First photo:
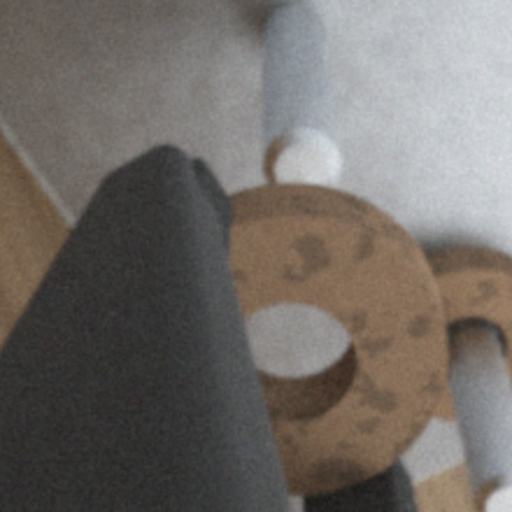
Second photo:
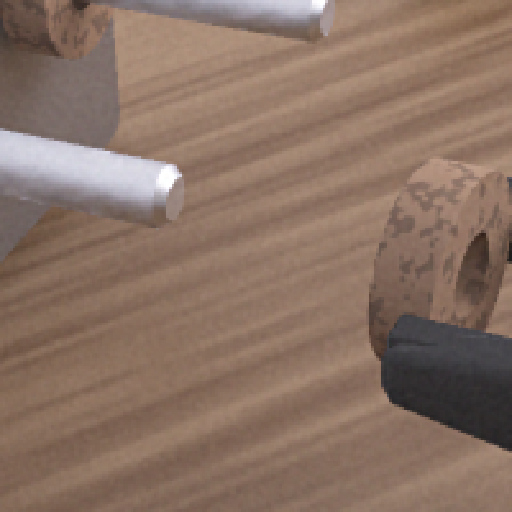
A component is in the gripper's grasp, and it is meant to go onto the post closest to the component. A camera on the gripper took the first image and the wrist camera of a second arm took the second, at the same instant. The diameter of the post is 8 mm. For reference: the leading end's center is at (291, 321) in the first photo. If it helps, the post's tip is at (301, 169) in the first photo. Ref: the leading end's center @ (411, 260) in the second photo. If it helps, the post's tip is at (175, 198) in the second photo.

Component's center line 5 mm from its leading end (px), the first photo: (290, 348)
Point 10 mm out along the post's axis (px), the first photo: (303, 210)
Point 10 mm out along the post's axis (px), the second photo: (250, 214)
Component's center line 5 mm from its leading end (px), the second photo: (450, 270)
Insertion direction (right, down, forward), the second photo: [-0.90, -0.24, 0.38]
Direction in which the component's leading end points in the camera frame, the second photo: [-0.87, -0.27, 0.42]
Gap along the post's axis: 30.4 mm
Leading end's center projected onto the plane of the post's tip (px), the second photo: (176, 210)
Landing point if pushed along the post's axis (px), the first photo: (287, 178)

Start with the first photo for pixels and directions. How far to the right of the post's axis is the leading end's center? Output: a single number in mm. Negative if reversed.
-1.5

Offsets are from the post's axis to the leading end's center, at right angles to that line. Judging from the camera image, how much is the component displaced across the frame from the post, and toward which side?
1.5 mm toward the left

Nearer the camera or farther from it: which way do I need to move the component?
Nearer the camera.

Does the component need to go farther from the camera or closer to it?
Closer to the camera, by 0.9 mm.

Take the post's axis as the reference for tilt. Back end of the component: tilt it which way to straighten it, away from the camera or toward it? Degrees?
Away from the camera, 3°

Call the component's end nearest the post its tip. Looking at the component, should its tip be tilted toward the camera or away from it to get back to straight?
toward

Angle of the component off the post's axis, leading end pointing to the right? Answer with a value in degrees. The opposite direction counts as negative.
1

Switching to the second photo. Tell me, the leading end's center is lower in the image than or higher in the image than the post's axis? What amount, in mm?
1.3 mm lower

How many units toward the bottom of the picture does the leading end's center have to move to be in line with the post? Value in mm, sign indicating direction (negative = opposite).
-1.3
